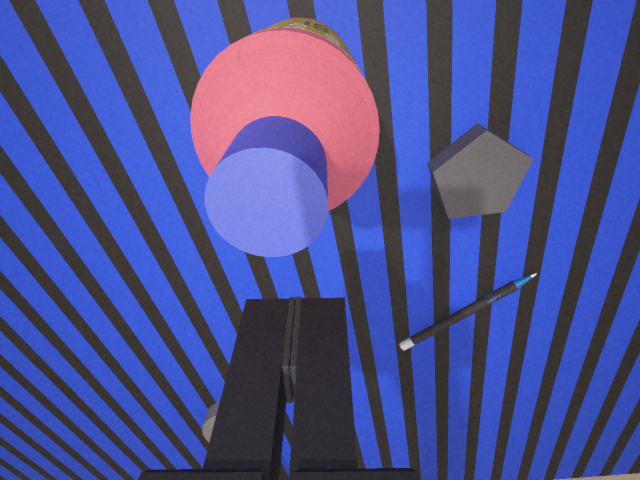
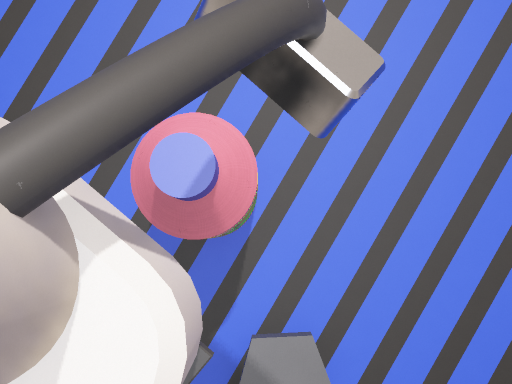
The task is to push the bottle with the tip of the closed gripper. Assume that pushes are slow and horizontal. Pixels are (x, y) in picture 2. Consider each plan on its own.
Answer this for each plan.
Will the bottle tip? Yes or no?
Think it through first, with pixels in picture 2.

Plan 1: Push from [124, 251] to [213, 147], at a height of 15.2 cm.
Center of mass: [202, 183]
The push is 15.2 cm up, and the edge of the base is 3.2 cm past the center of mass.
Tipping takes table friction over about 0.2, and most tables have more.
Answer: Yes

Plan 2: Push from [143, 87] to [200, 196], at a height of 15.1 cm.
Center of mass: [202, 183]
The push is 15.1 cm up, and the edge of the base is 3.2 cm past the center of mass.
Tipping takes table friction over about 0.2, and most tables have more.
Answer: Yes
